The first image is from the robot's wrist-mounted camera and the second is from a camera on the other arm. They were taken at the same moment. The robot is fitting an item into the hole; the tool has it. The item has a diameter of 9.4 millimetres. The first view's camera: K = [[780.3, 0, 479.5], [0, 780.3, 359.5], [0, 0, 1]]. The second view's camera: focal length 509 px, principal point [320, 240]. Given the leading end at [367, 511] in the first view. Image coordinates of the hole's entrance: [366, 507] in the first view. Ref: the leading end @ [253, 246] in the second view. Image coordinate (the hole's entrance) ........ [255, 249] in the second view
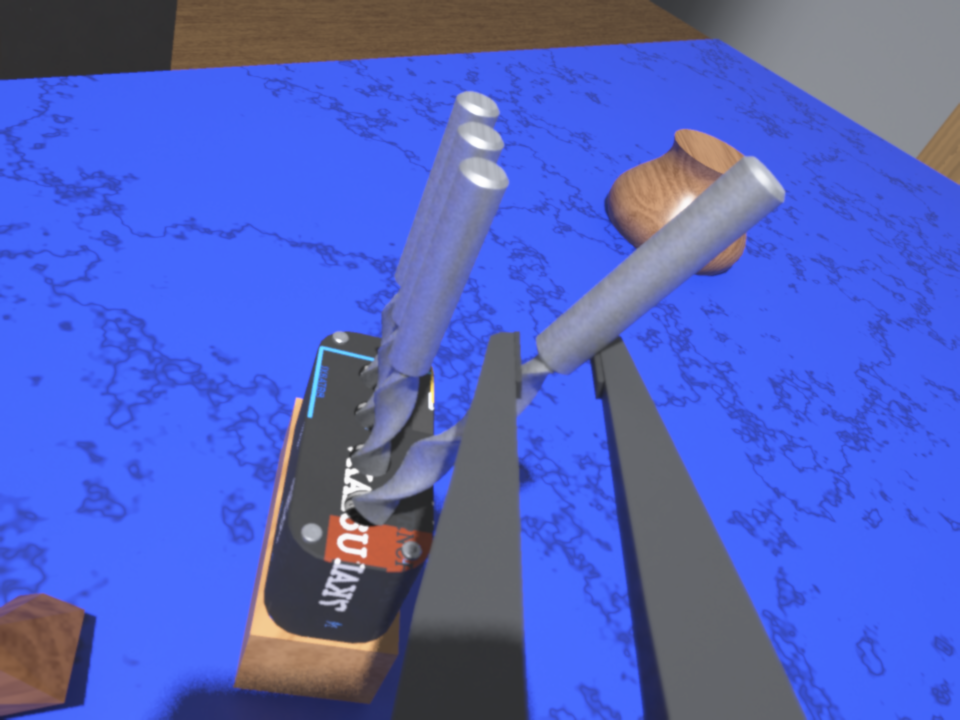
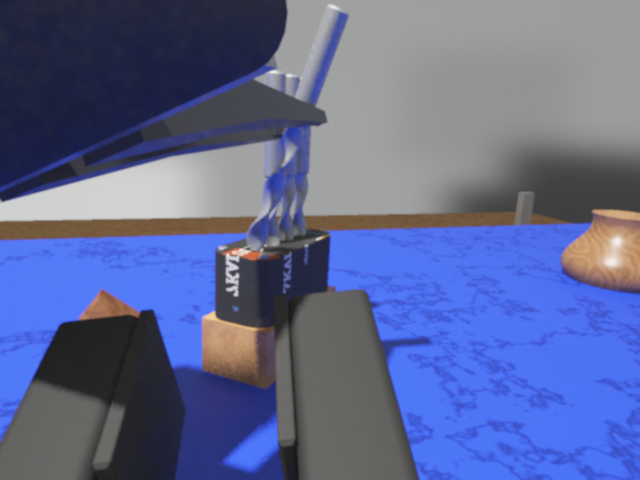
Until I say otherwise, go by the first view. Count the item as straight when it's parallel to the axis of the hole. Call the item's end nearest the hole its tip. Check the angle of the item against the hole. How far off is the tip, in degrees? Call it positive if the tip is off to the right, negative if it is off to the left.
-20°
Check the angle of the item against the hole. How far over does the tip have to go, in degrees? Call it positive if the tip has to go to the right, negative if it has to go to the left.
+20°
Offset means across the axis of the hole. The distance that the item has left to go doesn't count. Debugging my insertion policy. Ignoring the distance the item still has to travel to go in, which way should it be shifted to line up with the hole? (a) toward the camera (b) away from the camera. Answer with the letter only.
b
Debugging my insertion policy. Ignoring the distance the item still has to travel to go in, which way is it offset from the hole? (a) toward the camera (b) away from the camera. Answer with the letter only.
a
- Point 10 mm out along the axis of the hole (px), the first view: [377, 480]
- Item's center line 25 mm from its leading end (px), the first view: [436, 453]
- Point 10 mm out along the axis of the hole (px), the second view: [255, 228]
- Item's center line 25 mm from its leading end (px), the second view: [270, 198]
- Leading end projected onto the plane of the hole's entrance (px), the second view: [253, 250]
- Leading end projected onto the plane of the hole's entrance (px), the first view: [366, 515]
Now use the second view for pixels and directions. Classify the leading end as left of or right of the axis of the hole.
Left
